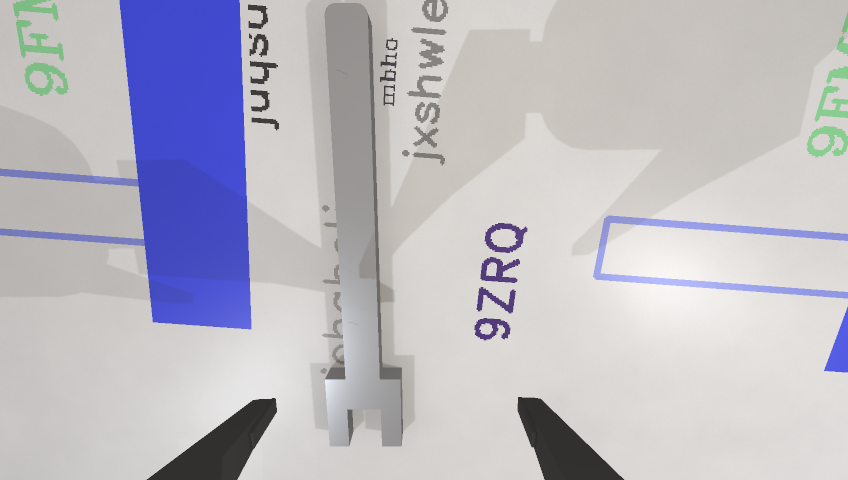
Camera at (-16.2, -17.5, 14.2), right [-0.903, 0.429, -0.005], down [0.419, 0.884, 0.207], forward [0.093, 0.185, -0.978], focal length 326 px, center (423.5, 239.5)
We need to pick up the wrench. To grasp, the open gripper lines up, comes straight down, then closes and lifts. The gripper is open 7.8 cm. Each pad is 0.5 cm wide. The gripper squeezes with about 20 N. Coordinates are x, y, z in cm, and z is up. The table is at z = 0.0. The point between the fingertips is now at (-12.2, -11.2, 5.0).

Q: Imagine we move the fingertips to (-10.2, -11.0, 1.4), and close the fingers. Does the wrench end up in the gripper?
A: No
